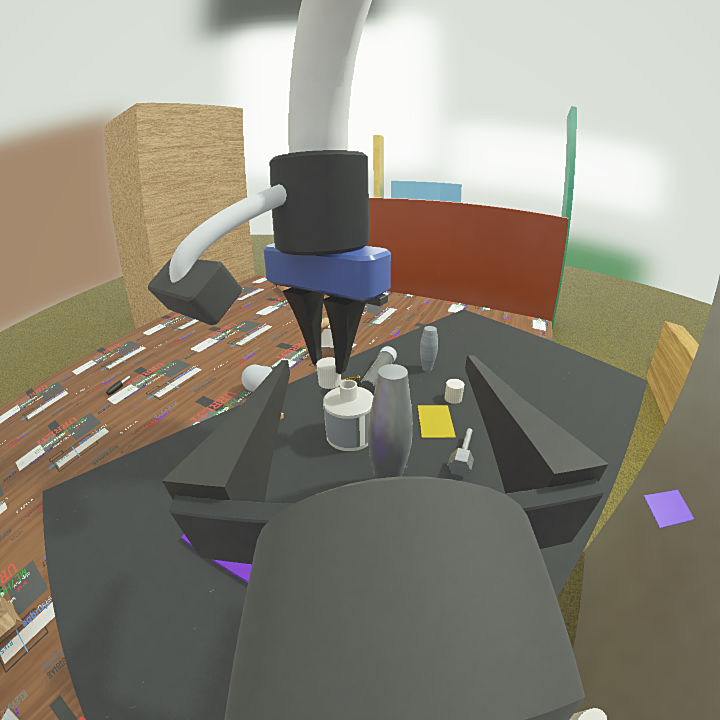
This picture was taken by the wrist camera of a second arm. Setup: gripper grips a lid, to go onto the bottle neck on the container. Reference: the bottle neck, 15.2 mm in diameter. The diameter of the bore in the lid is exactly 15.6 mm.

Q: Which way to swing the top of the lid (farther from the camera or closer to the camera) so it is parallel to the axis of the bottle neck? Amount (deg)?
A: 1° farther
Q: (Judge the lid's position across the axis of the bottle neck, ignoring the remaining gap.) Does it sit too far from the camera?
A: Yes.
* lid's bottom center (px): [330, 382]
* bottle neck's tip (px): [348, 384]
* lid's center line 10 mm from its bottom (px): [329, 372]
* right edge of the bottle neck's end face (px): [357, 383]
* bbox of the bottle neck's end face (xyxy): [339, 379, 357, 389]
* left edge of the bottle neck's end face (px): [339, 384]
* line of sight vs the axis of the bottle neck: 57°
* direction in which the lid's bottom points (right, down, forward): [0.04, 0.86, 0.51]
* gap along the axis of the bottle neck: 0.5 mm
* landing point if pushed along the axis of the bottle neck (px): [330, 382]
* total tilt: 2°
